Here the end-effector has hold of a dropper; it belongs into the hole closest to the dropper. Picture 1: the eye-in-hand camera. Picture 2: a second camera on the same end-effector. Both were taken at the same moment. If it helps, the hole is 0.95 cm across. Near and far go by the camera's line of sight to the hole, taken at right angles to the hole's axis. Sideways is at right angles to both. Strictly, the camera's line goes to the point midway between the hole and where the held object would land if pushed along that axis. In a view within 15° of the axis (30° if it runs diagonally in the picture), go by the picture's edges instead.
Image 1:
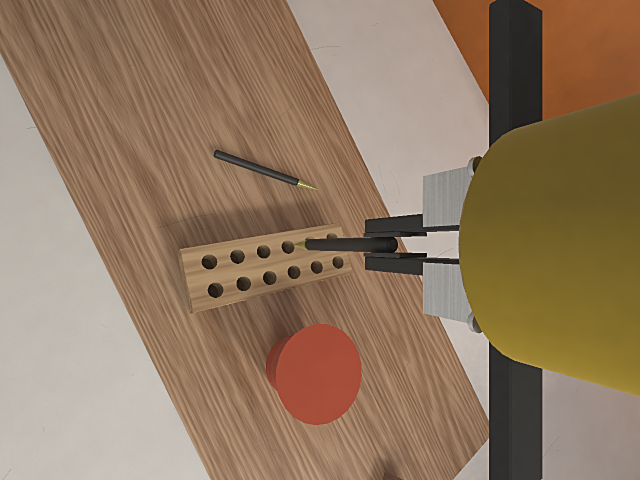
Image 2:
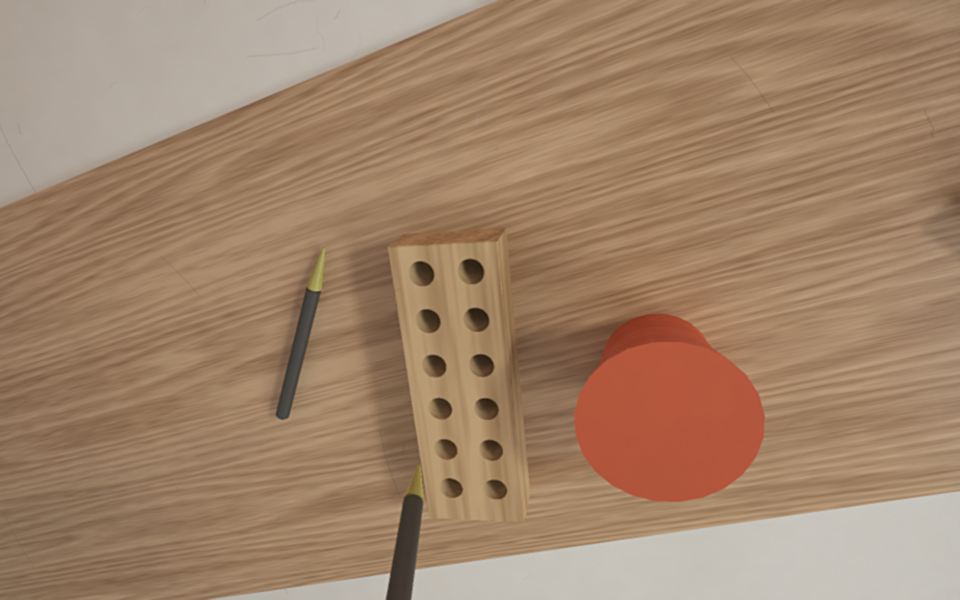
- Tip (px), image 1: (294, 244)
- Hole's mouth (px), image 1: (263, 251)
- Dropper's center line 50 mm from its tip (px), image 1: (343, 244)
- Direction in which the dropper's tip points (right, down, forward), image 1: [-0.49, 0.00, 0.87]
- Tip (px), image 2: (418, 466)
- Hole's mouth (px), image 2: (440, 408)
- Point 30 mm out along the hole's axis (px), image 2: (417, 453)
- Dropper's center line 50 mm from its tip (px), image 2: (400, 584)
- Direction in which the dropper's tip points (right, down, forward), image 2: [-0.01, -0.30, 0.95]
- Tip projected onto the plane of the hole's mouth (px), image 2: (450, 400)
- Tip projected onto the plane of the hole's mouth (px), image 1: (270, 257)

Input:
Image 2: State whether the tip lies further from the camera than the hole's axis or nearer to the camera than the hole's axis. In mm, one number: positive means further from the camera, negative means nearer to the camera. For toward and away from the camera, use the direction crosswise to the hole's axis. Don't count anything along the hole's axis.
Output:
-5

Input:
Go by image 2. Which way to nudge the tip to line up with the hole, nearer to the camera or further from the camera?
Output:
Further

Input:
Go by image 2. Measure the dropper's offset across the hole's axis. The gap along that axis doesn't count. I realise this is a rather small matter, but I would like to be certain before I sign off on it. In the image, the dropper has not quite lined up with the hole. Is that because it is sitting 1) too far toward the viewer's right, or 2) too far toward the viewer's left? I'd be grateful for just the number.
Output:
1

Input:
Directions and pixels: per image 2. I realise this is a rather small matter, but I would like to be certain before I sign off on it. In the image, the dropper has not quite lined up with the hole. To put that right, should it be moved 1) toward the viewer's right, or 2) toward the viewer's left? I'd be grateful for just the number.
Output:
2

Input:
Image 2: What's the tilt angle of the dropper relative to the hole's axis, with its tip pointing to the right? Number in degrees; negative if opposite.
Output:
-9

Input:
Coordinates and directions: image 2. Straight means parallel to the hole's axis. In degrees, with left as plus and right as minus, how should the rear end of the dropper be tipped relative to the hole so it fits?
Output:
+9°

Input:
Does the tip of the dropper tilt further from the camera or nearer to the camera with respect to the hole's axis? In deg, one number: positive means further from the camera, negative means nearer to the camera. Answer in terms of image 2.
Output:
7

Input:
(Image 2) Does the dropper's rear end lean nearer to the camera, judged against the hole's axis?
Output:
Yes

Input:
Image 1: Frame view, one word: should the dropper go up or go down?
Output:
up

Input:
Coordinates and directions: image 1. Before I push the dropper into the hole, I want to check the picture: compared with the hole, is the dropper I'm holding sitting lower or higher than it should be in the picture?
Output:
lower
